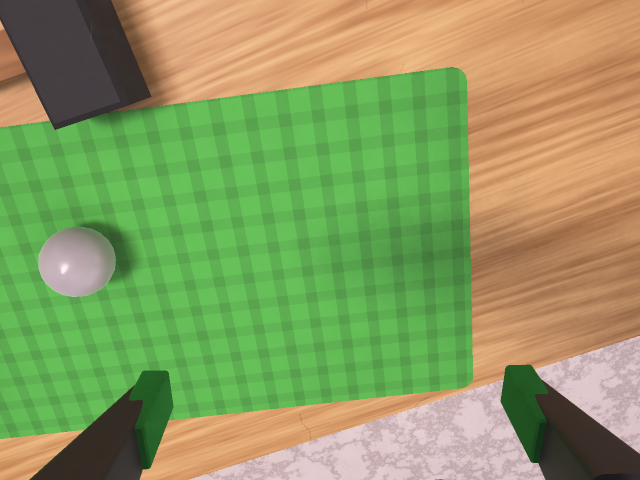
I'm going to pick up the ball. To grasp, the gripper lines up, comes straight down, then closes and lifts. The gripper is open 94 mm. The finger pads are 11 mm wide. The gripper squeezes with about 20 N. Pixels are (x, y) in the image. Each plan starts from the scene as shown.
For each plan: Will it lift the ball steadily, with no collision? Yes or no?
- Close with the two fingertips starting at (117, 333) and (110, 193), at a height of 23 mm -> No
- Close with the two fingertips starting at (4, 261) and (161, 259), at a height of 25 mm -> Yes
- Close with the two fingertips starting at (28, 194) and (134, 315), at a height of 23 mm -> Yes
